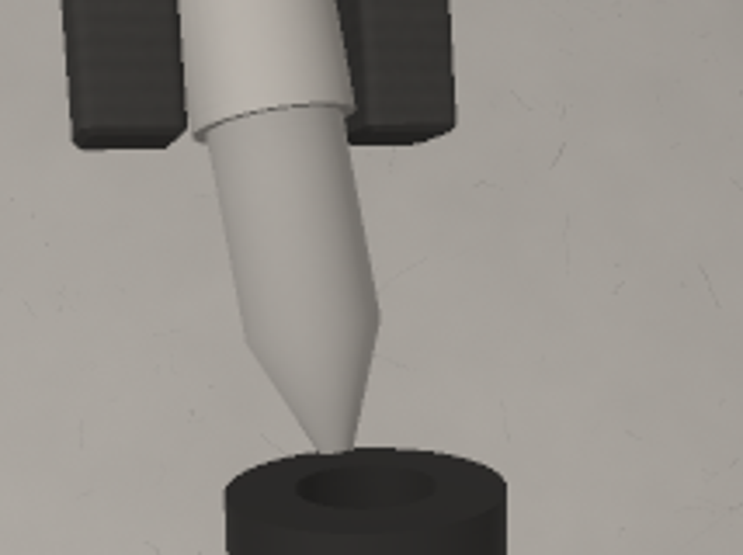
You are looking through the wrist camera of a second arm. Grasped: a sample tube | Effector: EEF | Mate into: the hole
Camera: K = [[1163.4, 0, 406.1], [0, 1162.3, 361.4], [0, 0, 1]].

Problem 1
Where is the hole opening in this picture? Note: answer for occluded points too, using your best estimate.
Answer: [366, 485]
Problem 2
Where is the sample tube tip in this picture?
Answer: [336, 451]
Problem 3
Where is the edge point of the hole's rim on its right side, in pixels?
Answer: [437, 484]
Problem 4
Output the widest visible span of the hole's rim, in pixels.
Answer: 144 px
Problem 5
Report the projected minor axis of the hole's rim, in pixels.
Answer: 43 px
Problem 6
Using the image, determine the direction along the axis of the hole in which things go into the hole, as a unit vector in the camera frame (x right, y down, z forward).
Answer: [0.01, 0.98, 0.20]
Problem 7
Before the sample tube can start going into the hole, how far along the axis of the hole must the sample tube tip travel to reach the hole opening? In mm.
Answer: 2.4 mm
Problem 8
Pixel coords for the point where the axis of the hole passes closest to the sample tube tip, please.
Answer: [365, 454]
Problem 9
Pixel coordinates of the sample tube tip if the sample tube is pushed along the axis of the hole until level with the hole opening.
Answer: [337, 482]
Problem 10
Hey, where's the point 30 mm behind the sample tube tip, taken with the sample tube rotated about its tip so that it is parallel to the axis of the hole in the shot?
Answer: [326, 33]
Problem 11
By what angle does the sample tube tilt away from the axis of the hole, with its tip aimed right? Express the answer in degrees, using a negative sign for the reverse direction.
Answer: +9
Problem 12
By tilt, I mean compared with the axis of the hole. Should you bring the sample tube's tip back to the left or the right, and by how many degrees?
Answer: The left, 9°
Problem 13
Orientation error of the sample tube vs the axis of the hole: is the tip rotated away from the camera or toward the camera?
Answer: Toward
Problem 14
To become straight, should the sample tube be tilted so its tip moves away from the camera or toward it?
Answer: It should be tilted so its tip moves away from the camera.
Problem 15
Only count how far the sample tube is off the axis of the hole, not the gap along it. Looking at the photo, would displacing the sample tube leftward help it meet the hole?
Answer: No
